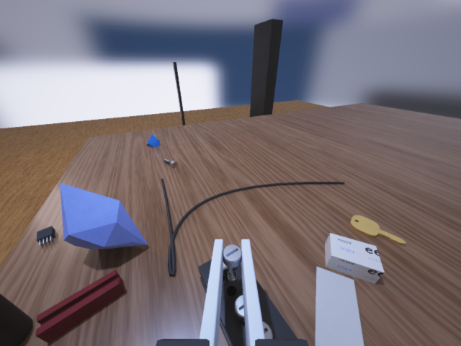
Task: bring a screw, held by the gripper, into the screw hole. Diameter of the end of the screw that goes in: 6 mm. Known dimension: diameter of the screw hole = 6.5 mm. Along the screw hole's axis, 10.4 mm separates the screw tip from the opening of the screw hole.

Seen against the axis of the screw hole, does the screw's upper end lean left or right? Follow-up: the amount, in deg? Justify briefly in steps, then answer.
Leading end at [232, 276]
20 mm back along its center line: [232, 258]
If it were straight, that would be at [232, 258]
The difference has a component of 0.0 px right
At about 1.69 px/mm, that's 0.0 / 1.69 = 0.0 mm
Its upper end leans asin(0.0 / 20) = 0° that way
Answer: 0 degrees

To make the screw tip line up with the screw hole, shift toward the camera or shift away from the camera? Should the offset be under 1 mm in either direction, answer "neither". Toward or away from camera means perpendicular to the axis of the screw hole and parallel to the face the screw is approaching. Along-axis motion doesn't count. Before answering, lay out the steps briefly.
Leading end at [232, 276], screw hole at [231, 291]
Gap along the axis ≈ 10.4 mm
Pushed straight in, it lands at [232, 284]
Its miss has a component of 6.4 px away from the camera
Scale that way ≈ 1.62 px/mm
Offset = 6.4 / 1.62 = 4.0 mm
Answer: Toward

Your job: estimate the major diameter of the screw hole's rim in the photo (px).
11 px

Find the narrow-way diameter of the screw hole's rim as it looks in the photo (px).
10 px

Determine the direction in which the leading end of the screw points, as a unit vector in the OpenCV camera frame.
[0.00, 0.84, 0.54]

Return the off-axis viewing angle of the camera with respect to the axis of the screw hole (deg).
24 degrees
